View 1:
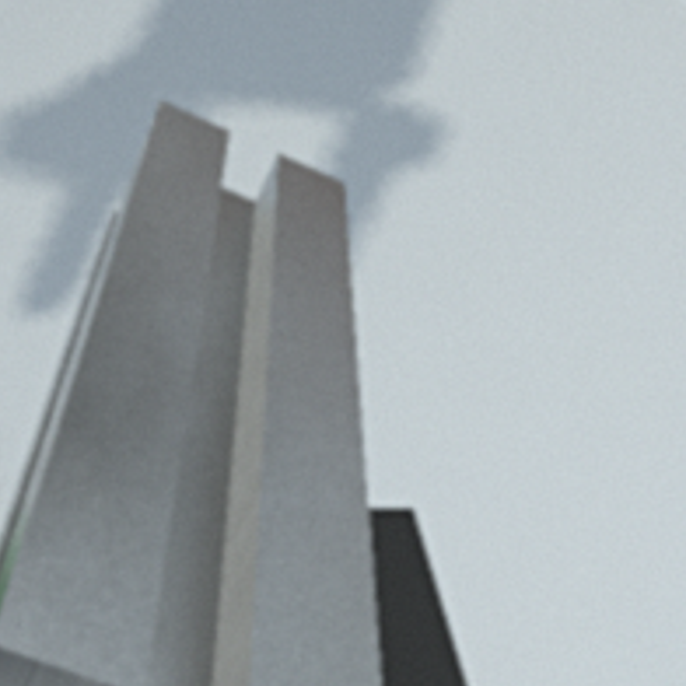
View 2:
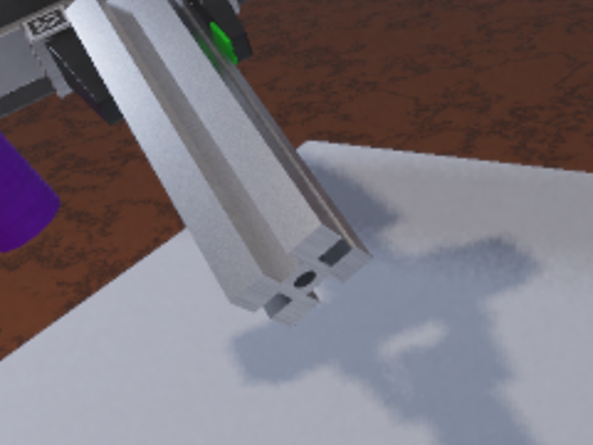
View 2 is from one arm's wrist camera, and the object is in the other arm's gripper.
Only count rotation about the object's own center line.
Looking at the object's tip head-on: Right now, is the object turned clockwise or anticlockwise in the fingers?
anticlockwise
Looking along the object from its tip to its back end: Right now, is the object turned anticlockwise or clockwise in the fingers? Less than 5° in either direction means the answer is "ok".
anticlockwise
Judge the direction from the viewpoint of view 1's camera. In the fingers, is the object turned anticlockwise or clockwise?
clockwise
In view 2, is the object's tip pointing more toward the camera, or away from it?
toward
